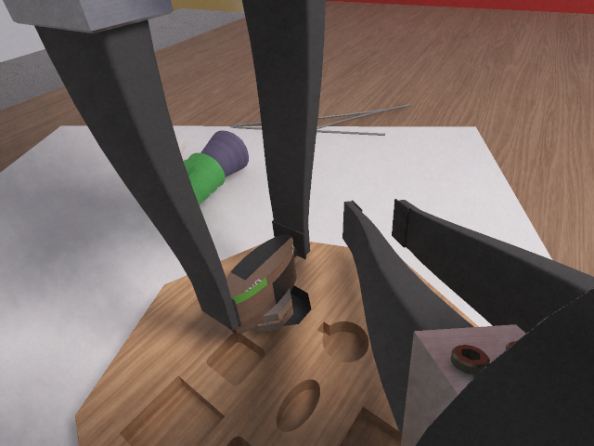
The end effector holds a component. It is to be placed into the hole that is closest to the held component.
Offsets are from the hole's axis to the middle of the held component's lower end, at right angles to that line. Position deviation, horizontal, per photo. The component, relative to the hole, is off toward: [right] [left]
Left
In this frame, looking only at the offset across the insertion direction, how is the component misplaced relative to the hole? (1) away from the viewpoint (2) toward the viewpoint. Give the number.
2
